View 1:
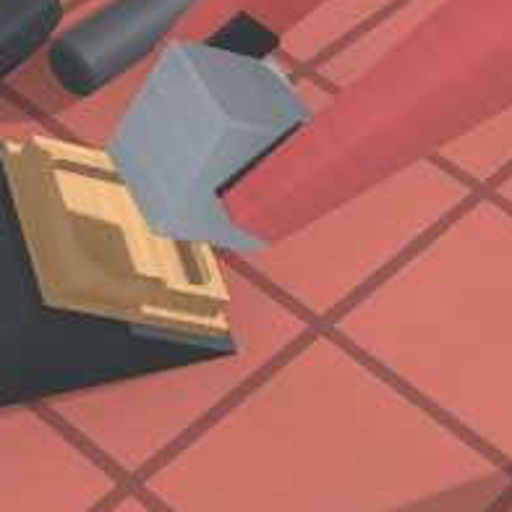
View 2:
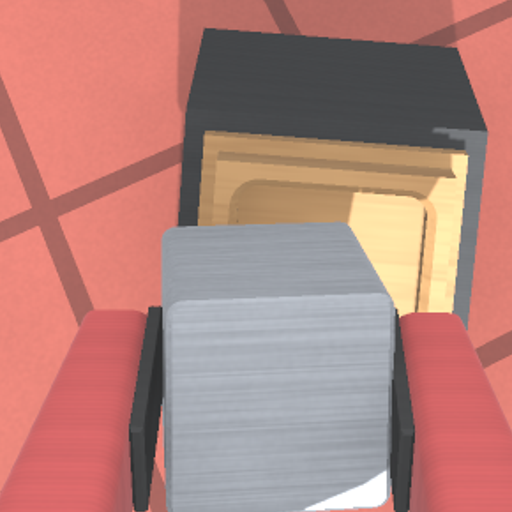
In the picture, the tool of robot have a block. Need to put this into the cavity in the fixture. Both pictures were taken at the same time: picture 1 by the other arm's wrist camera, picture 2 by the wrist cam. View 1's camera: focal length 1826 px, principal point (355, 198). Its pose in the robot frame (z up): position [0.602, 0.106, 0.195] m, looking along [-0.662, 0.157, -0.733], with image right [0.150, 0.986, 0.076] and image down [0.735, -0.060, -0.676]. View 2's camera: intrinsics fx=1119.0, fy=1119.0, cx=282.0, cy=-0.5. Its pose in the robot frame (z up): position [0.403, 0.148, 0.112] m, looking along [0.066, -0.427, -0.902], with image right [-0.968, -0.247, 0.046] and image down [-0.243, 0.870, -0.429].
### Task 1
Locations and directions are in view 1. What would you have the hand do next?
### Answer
Swing the block's back end 5° right and 5° closer to the camera, pivoting on its leading end. Twist it 4° clockwise, as seen from its back end. Move the block 5.1 mm left and 7.2 mm farther from the camera. Then push it straight in.
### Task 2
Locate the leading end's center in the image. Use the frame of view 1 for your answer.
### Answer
(182, 202)
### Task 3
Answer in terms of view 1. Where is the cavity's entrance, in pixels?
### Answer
(131, 217)
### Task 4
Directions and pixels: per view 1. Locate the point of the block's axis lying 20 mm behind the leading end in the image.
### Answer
(244, 104)
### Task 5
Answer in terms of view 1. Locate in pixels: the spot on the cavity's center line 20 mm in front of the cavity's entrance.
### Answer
(194, 134)
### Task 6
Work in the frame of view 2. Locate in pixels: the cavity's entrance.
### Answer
(326, 285)
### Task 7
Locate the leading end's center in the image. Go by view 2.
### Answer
(256, 314)
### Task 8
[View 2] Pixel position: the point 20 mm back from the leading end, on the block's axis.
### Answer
(278, 395)
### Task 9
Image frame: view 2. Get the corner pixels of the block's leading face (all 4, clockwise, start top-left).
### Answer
(166, 230), (347, 224), (343, 395), (166, 404)
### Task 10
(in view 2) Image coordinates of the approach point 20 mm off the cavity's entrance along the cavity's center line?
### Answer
(334, 353)
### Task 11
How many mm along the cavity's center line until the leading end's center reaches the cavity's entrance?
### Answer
12.8 mm
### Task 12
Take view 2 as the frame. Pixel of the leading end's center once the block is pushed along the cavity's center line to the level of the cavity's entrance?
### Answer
(258, 274)
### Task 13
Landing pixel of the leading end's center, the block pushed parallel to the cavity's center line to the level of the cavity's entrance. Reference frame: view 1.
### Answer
(140, 255)
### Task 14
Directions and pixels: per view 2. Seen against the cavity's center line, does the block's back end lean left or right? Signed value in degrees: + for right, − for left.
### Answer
+7
